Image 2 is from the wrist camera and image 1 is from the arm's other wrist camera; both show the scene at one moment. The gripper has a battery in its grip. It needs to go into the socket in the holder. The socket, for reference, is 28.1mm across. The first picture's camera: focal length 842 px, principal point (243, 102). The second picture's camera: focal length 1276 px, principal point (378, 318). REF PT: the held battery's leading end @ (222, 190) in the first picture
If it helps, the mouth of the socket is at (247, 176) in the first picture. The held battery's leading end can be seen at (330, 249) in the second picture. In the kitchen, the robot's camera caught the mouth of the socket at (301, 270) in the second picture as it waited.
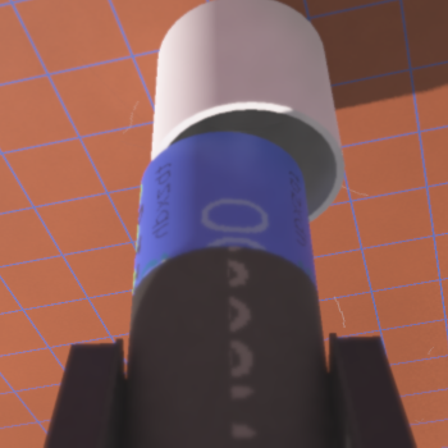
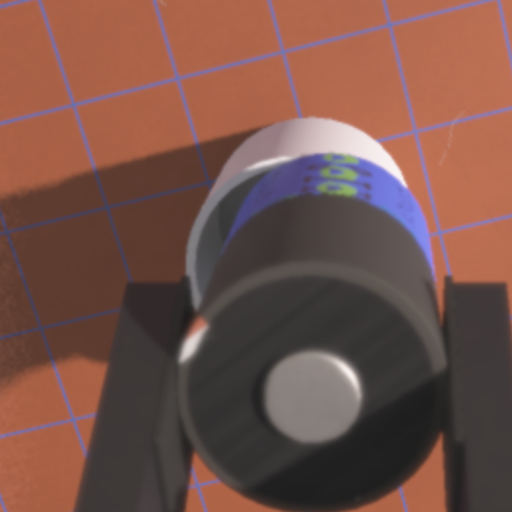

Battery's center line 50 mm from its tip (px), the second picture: (312, 394)
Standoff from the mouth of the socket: 0.2 mm
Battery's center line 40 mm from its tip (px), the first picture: (228, 426)
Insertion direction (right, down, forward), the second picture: [0.00, -0.32, 0.95]
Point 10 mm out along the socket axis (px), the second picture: (296, 293)
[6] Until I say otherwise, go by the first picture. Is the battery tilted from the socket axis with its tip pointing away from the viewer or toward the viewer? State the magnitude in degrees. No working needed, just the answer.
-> 0.0 deg
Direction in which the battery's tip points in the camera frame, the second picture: [0.00, -0.32, 0.95]
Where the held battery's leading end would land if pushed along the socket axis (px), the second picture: (330, 249)
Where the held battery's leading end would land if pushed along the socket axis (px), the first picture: (222, 189)
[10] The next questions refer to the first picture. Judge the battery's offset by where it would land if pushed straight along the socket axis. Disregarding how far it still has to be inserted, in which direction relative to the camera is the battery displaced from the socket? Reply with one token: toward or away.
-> away
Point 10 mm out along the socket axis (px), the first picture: (250, 224)
